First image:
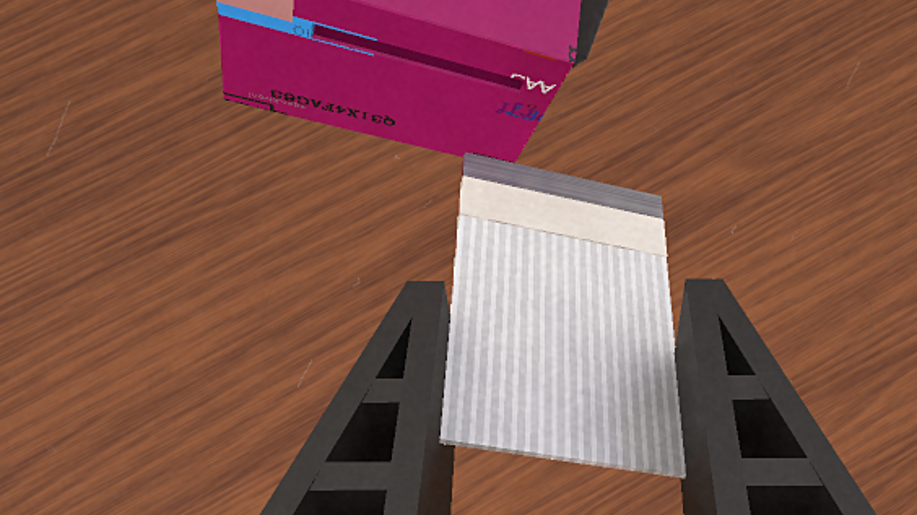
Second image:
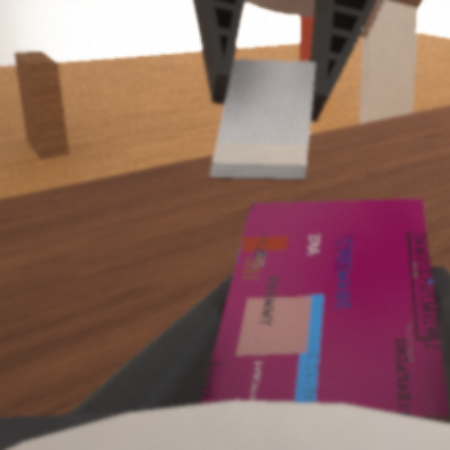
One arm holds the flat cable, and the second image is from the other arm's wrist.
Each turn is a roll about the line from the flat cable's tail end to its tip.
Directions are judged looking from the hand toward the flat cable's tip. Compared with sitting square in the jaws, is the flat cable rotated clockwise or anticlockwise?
clockwise

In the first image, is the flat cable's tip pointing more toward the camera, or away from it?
away
